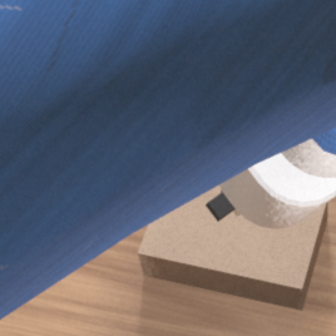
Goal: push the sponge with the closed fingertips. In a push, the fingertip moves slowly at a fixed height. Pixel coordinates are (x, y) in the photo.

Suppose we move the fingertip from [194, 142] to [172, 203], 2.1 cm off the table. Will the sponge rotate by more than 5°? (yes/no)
yes
